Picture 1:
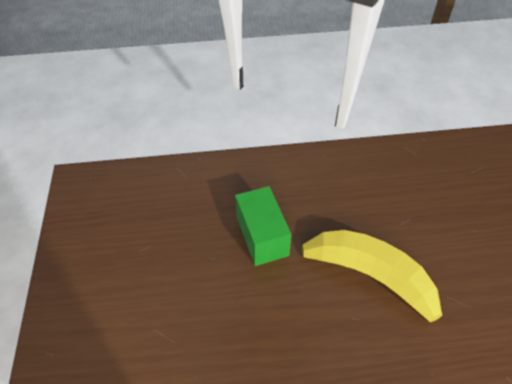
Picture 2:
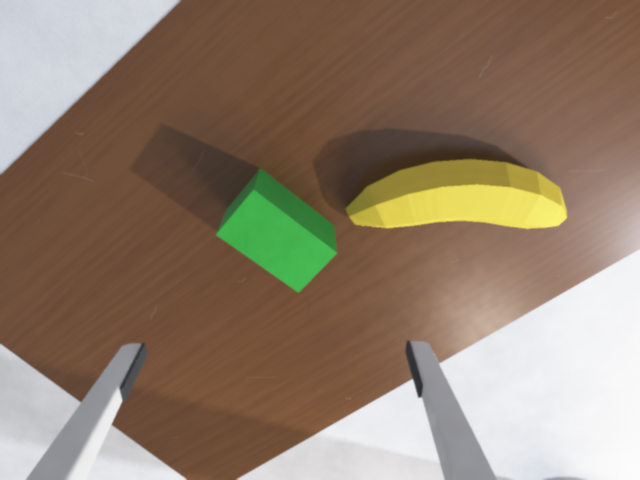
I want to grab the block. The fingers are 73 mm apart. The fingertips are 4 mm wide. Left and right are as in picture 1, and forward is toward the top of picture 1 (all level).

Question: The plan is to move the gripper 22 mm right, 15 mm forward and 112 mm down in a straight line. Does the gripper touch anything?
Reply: No.
